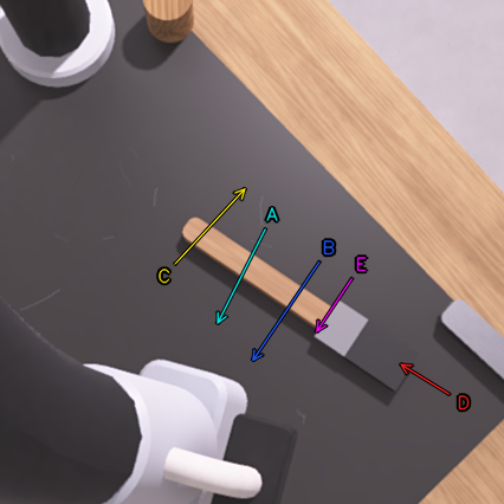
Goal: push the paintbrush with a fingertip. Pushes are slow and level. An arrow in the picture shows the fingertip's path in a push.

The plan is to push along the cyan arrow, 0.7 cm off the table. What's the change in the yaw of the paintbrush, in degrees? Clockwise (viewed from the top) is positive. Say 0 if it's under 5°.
-34
